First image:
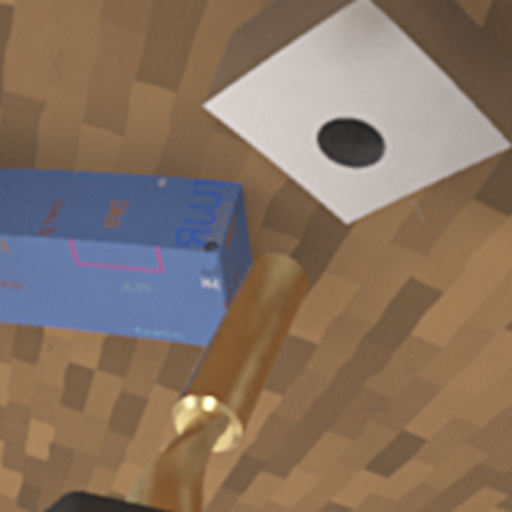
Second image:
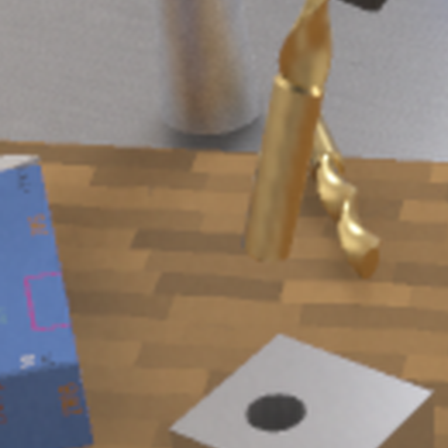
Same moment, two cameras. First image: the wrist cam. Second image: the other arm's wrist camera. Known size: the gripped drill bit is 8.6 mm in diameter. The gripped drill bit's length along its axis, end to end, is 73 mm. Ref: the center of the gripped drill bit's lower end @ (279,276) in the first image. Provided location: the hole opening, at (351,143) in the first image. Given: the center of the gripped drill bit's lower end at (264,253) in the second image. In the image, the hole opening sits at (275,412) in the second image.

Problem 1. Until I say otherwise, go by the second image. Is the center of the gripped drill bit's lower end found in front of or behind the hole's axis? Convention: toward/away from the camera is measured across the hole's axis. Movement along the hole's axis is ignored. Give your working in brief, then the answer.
The second image: leading end at (264,253), hole at (275,412)
The first image: leading end at (279,276), hole at (351,143)
Let g be the gap along the axis, d the offset away from the second image's camera, and s the offset to the right in the second image
s ≈ 1.1 mm
In the second image it looks 27.7 mm out along the axis: 0.78 g + 0.63 d = 27.7
In the first image it looks -5.4 mm across the axis (right is positive): -1.0 d - 0.04 s = -5.4
Solving: g = 31.2 mm, d = 5.4 mm
=> behind

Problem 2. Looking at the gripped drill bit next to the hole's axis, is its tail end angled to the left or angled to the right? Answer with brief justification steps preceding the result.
Leading end at (264,253)
30 mm back along its center line: (297,94)
If it were straight, that would be at (248,99)
The difference has a component of 50.2 px to the right
At about 6.16 px/mm, that's 50.2 / 6.16 = 8.1 mm
Its tail end leans asin(8.1 / 30) = 16° that way, so its leading end points to the left
=> right

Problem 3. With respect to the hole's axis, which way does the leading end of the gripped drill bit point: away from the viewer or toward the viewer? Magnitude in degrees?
5° toward
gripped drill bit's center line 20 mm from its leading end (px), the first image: (237,362)
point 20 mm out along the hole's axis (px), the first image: (330,231)
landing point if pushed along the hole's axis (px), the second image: (280,394)
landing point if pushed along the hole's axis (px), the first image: (318,131)
